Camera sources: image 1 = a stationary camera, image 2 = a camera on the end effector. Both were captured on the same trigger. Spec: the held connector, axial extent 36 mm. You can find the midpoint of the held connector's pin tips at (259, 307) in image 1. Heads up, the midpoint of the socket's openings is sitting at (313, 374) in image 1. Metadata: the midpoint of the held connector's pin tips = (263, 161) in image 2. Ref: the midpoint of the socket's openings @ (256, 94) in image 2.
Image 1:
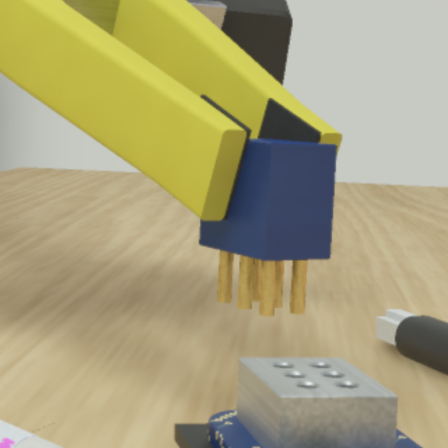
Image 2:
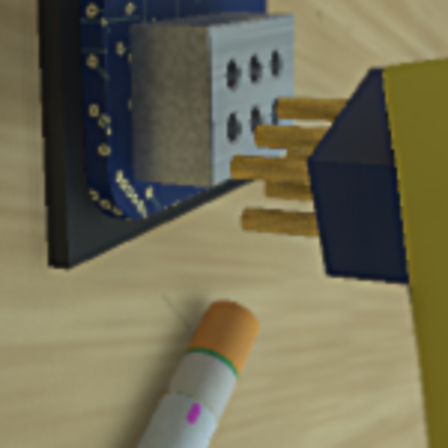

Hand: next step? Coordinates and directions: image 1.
Roll the held connector 20 degrees clockwise, as seen from its rear end. Shift the held connector 12 mm right and 17 mm toward the camera. Then guide it straight in.

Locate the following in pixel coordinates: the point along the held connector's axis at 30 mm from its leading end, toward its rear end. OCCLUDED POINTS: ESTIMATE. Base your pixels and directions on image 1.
(267, 169)

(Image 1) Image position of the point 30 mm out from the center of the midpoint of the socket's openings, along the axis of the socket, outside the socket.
(321, 226)

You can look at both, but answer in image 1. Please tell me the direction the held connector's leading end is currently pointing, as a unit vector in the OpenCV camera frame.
[-0.05, 1.00, 0.05]

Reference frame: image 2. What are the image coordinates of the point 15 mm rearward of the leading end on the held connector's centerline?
(368, 168)

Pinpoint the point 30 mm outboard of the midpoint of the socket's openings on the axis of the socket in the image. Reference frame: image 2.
(446, 103)

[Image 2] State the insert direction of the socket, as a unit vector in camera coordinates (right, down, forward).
[-0.93, -0.06, 0.38]

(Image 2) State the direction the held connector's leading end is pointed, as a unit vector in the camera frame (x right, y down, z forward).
[-0.92, -0.05, 0.38]

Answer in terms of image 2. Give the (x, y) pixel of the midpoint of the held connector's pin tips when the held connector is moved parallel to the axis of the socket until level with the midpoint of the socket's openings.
(198, 156)

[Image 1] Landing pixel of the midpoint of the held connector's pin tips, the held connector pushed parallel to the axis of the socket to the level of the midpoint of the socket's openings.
(257, 352)
